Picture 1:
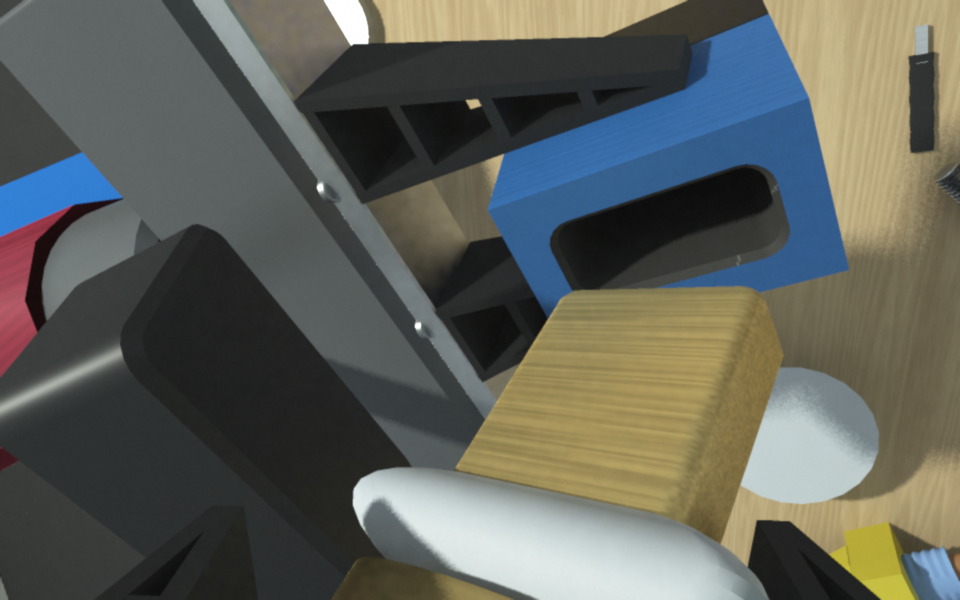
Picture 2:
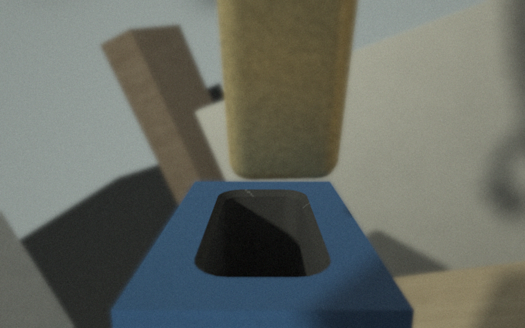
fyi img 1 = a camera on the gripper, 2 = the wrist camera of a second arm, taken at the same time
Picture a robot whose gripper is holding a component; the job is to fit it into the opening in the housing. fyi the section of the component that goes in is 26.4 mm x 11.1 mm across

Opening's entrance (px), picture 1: [665, 239]
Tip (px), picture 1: [666, 320]
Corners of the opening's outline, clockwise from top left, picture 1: [549, 233], [763, 164], [786, 246], [584, 301]
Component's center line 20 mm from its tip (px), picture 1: [602, 452]
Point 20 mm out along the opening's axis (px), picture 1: [671, 340]
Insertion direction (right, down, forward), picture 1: [0.16, -0.63, 0.76]
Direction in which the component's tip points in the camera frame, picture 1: [0.49, -0.67, 0.56]
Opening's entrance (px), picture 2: [262, 220]
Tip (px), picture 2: [278, 119]
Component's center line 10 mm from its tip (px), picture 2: [279, 40]
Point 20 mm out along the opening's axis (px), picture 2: [262, 72]
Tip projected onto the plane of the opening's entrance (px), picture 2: [277, 223]
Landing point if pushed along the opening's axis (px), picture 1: [662, 253]
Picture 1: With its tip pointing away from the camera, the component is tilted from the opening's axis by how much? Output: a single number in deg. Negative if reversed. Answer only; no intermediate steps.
-5.1
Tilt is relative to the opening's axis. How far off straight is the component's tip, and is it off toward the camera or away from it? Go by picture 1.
5.1°, toward the camera
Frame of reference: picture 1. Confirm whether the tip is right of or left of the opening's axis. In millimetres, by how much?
1 mm left
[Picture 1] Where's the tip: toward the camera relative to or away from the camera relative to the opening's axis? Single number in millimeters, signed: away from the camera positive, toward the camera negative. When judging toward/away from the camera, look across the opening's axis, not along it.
2
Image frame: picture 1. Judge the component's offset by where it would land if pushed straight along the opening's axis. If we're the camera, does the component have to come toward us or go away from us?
toward us
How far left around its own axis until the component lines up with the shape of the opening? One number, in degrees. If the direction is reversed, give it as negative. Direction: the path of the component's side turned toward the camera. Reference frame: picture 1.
-0.7
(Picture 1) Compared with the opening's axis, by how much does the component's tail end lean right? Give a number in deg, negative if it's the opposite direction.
-21.3
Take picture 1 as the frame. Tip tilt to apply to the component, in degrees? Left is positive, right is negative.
+21.3°
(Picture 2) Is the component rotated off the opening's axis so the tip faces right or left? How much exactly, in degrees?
0.3 degrees right
